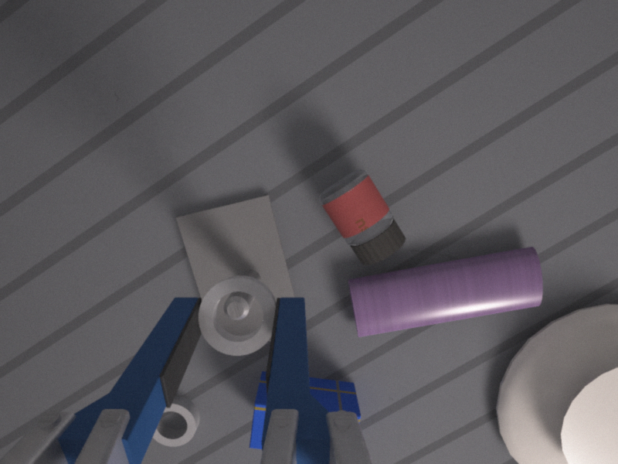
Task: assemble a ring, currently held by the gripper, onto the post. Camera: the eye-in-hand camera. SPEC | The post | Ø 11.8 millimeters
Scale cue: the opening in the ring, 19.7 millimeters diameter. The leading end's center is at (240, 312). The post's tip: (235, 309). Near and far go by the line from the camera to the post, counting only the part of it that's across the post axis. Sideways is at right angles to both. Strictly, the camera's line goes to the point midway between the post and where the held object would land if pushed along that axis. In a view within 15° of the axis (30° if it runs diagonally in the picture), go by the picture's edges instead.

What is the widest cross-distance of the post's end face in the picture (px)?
17
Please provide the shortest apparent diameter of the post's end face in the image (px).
16
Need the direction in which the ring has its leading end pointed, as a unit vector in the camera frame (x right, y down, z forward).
[-0.07, 0.00, 1.00]
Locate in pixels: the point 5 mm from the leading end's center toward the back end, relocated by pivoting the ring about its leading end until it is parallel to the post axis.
(238, 317)
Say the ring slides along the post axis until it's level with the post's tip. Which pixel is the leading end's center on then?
(247, 298)
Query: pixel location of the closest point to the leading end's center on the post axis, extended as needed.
(227, 324)
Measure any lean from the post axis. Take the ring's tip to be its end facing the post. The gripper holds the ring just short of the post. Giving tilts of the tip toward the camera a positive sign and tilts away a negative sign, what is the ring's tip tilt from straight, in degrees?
-11°
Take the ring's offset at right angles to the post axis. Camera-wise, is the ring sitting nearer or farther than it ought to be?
nearer
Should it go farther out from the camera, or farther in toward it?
Farther out from the camera, 8 mm.
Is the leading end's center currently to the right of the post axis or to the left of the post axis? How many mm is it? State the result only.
2 mm right
